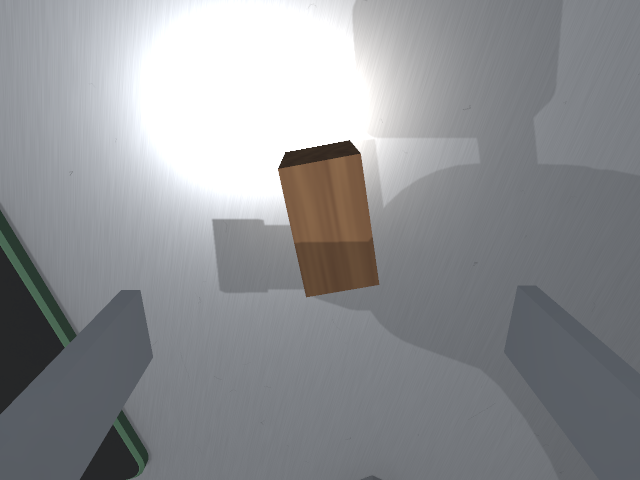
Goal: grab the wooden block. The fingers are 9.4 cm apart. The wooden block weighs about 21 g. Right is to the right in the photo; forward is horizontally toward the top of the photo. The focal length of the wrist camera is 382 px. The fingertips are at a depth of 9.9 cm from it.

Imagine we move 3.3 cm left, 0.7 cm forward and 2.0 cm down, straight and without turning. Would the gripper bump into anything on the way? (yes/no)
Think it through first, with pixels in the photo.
Path of the gripper's tip: [330, 322] to [216, 265]
Height above the table: 5.9 cm to 3.9 cm
Nothing is in the way.
Answer: no

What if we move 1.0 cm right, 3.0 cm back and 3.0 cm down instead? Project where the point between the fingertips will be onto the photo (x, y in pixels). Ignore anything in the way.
[352, 348]

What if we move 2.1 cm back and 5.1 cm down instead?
[324, 296]
